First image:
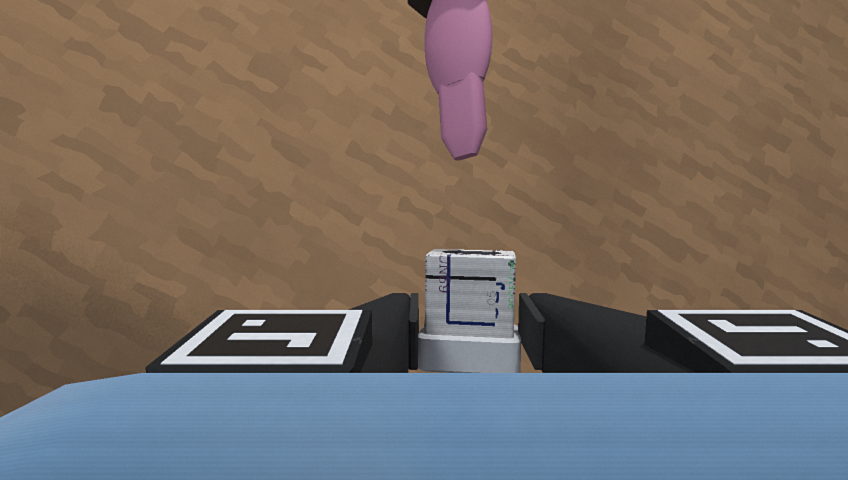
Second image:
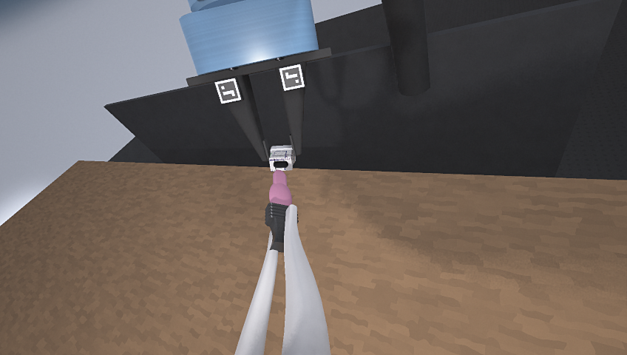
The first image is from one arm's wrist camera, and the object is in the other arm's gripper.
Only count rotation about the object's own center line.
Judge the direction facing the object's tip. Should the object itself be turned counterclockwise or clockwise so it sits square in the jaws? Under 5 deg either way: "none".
Counterclockwise
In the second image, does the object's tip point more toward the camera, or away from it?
Away
